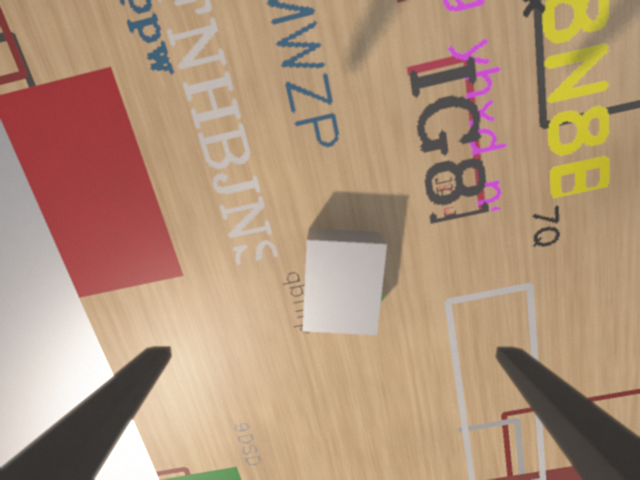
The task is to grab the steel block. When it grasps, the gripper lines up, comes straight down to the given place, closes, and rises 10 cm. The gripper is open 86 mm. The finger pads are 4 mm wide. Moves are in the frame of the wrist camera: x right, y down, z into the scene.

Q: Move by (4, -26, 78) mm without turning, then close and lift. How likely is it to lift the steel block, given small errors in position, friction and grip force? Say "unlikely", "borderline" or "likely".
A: likely

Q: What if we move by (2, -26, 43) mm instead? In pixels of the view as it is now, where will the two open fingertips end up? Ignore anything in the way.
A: (223, 249) and (446, 249)

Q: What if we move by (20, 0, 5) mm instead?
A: (252, 345) and (559, 346)
